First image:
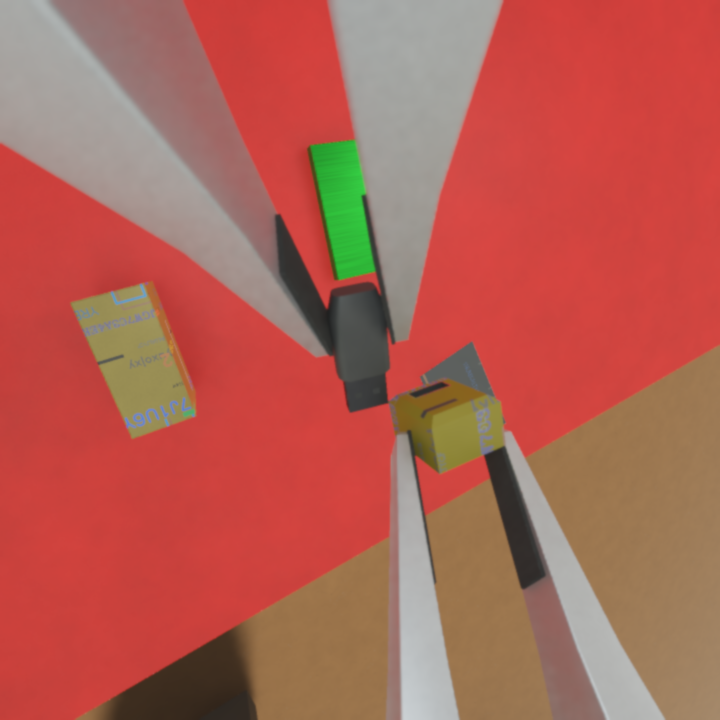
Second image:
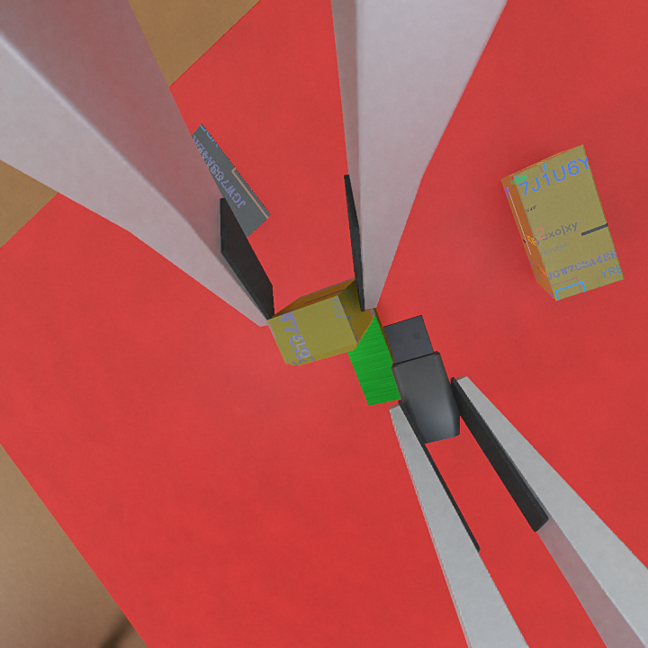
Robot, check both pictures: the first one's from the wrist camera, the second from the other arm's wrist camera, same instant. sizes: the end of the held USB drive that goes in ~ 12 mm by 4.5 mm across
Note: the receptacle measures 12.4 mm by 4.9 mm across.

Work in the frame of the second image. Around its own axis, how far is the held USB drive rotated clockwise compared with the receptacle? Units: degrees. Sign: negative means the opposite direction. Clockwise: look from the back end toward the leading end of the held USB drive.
10

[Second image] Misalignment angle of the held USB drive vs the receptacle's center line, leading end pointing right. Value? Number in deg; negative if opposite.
4

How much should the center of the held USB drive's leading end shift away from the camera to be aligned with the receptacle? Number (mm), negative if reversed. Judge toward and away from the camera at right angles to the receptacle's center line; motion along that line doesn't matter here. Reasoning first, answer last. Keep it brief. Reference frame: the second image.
The second image: leading end at (402, 320), receptacle at (341, 337)
The first image: leading end at (367, 404), receptacle at (428, 389)
Let g be the gap along the axis, d the offset away from the second image's camera, and s the offset to the right in the second image
s ≈ 19.5 mm
In the second image it looks 2.2 mm out along the axis: 0.97 g - 0.24 d + 0.02 s = 2.2
In the first image it looks -1.6 mm out along the axis: 0.93 g + 0.37 d - 0.07 s = -1.6
Solving: g = 1.1 mm, d = -3.3 mm
Answer: 3.3

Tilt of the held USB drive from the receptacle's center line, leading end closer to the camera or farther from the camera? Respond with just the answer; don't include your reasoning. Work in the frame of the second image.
farther

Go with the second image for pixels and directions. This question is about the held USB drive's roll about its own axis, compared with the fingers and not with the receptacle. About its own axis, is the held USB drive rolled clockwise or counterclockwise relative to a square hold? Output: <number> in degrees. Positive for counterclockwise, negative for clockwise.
14
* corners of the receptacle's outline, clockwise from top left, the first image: (407, 394), (441, 381), (450, 385), (415, 398)
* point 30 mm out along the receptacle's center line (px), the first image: (412, 293)
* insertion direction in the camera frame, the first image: [0.20, 0.94, 0.28]
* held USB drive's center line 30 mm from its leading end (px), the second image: (433, 415)
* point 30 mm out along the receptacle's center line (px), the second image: (374, 418)
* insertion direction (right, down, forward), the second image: [-0.38, -0.91, -0.19]
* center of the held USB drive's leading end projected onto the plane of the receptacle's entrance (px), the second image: (401, 317)
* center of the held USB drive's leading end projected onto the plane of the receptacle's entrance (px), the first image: (368, 407)
